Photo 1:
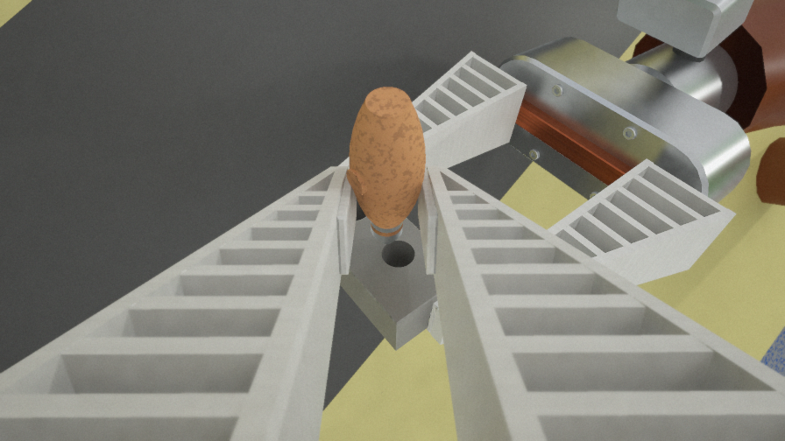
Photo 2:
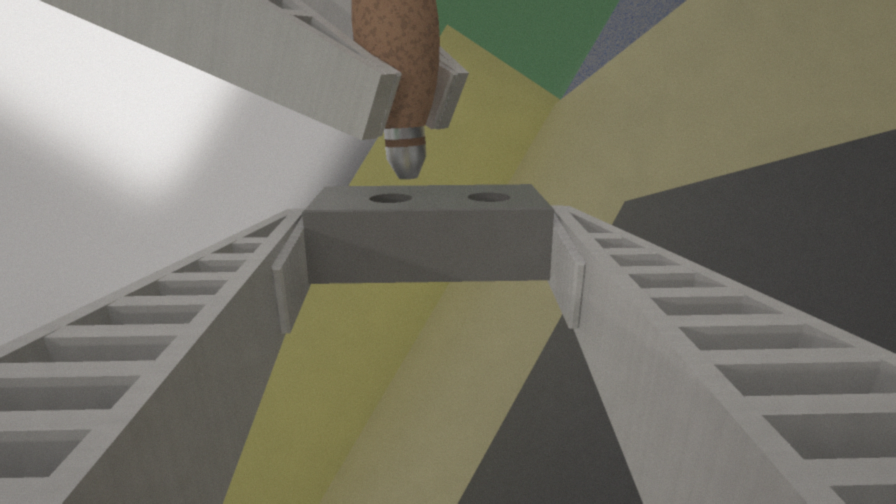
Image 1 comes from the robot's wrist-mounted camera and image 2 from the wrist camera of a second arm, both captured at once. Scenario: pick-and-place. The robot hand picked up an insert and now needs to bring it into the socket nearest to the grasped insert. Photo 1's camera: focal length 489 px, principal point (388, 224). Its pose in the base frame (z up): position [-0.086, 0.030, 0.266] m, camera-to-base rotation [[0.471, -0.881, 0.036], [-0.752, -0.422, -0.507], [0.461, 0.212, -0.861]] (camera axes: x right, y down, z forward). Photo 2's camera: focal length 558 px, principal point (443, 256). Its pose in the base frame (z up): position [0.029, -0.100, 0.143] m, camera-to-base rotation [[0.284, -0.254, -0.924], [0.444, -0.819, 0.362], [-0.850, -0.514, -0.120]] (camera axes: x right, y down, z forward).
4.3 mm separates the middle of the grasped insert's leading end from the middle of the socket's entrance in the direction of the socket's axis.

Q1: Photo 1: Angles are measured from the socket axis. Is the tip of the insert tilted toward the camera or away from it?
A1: away
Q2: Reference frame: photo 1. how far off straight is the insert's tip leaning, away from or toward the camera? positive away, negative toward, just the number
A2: +4°
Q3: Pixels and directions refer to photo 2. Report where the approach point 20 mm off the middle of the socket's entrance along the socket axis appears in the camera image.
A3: (387, 107)
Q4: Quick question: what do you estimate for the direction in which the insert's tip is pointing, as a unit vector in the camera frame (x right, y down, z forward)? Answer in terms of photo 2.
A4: [0.06, 0.96, 0.28]
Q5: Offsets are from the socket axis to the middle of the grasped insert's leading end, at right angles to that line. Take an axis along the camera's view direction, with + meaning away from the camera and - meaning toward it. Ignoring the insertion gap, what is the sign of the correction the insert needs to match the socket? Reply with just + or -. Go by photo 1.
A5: -
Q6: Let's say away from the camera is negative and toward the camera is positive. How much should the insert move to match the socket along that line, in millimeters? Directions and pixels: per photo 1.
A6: +2 mm
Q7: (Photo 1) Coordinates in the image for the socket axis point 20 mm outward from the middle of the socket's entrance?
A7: (399, 208)
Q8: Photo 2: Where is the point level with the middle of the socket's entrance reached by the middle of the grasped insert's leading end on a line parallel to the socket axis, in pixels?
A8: (408, 196)
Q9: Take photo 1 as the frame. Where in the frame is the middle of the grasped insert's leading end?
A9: (386, 238)
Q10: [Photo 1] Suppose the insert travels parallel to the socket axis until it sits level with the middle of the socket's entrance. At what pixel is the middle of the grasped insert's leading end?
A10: (386, 246)
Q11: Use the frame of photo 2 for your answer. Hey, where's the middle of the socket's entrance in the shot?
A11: (390, 198)
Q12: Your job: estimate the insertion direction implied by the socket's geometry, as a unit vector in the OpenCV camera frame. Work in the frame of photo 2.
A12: [0.01, 0.95, 0.32]
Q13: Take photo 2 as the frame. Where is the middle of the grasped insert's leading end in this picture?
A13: (408, 178)
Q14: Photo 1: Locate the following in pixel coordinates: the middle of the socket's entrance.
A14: (398, 253)
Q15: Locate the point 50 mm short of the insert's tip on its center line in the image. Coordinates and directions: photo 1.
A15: (387, 103)
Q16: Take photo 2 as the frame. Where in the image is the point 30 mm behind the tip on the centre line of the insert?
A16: (396, 36)
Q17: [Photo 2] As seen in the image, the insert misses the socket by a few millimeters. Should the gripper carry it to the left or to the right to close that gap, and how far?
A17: To the left, 4 mm
